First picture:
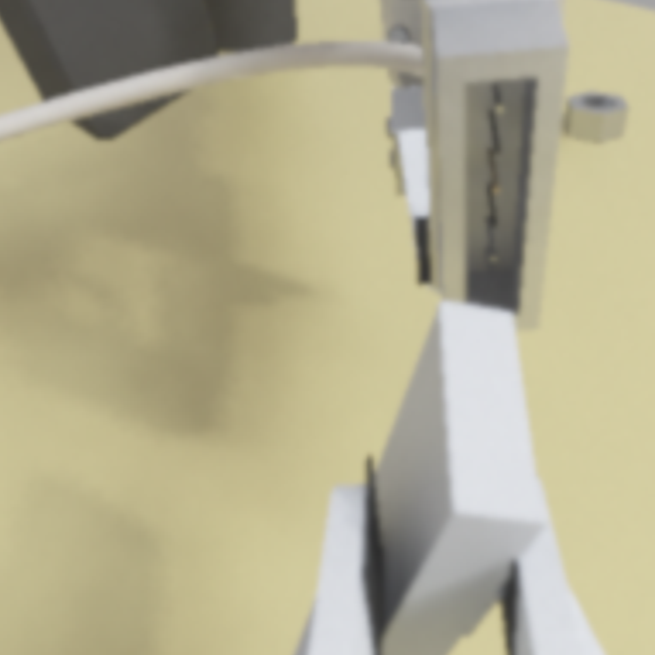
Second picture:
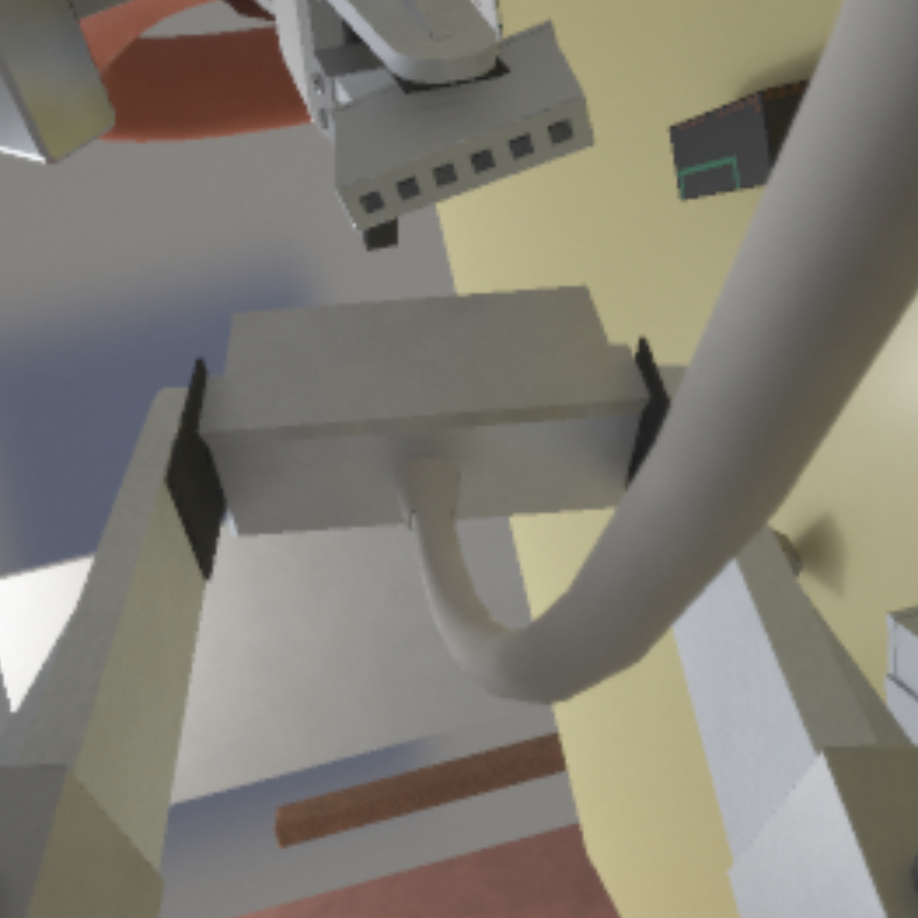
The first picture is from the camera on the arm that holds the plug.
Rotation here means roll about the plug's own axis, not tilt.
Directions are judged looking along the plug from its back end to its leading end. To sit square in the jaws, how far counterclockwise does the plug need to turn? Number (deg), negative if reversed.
+18

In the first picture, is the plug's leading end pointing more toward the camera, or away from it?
Away

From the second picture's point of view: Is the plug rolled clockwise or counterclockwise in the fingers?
Counterclockwise

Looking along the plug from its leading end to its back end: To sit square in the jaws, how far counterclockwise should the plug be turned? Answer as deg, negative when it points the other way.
-18
